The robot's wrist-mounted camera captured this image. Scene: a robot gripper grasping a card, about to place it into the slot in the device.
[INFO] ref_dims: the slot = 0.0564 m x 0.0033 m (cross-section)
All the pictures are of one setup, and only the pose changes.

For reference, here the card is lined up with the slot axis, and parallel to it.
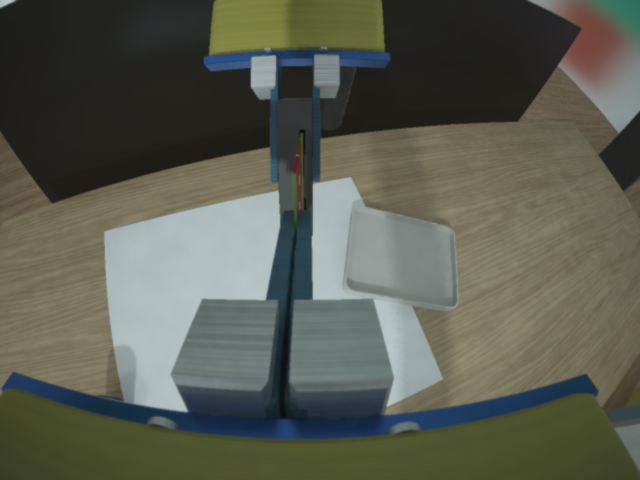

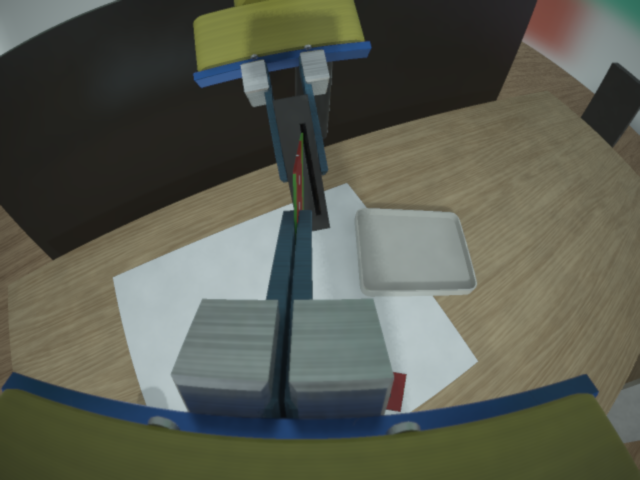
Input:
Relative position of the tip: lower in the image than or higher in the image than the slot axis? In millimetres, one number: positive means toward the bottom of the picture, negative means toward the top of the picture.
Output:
3.9
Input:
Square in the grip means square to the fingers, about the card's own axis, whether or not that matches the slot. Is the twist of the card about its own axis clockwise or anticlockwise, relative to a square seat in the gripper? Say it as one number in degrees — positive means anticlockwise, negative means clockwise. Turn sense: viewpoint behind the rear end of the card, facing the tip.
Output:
0.0
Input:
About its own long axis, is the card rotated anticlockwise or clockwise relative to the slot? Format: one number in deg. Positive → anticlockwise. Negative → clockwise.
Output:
-9.5
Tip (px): [302, 180]
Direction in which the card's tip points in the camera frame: [-0.03, -0.44, 0.90]

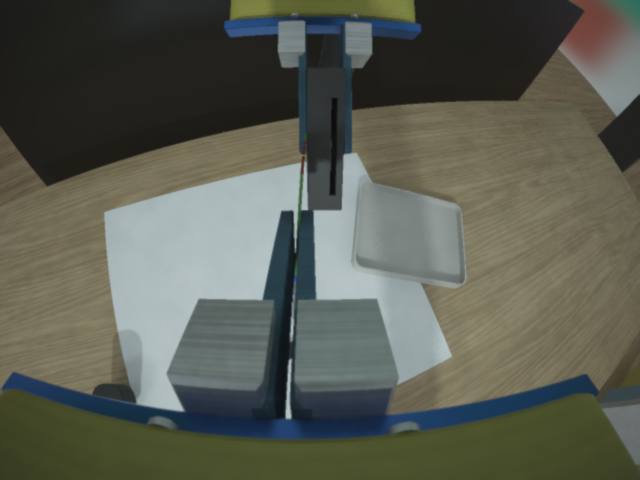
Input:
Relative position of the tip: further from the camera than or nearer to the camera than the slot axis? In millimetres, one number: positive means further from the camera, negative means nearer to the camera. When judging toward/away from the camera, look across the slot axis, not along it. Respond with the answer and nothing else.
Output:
15.4
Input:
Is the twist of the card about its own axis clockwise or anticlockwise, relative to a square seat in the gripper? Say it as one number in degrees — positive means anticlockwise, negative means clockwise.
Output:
-4.4
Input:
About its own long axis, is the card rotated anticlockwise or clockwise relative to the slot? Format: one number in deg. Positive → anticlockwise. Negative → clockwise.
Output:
-4.4
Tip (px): [302, 180]
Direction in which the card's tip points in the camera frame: [-0.03, -0.44, 0.90]

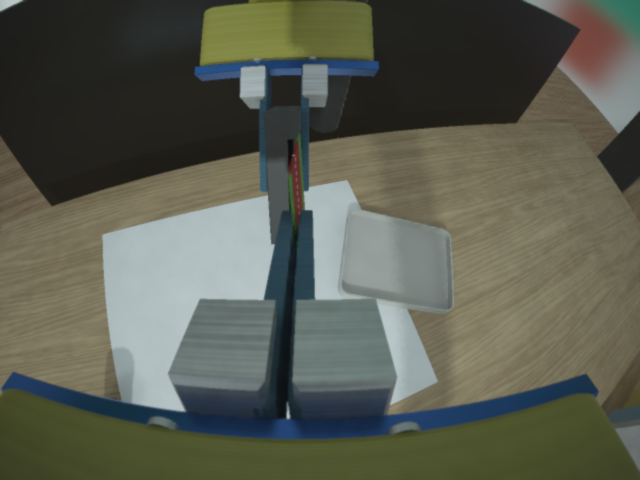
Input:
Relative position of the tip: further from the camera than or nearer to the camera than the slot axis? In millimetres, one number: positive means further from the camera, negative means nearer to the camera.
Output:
-7.0
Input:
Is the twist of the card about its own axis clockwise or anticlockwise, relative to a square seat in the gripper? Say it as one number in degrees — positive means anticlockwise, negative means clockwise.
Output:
2.9
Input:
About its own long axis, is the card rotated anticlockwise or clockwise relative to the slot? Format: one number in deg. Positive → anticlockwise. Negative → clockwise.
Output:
2.9
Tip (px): [302, 180]
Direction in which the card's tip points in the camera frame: [-0.03, -0.44, 0.90]

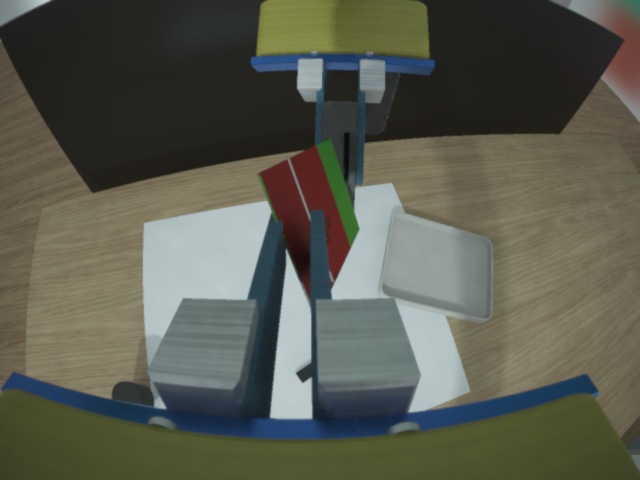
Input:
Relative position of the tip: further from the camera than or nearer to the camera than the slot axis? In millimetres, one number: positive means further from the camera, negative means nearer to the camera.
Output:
0.0
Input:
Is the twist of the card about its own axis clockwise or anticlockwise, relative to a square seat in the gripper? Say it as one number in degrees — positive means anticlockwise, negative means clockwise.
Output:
19.8
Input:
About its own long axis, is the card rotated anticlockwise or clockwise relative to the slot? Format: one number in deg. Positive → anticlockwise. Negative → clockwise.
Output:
20.0
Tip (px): [345, 185]
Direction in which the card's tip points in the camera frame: [0.28, -0.40, 0.87]
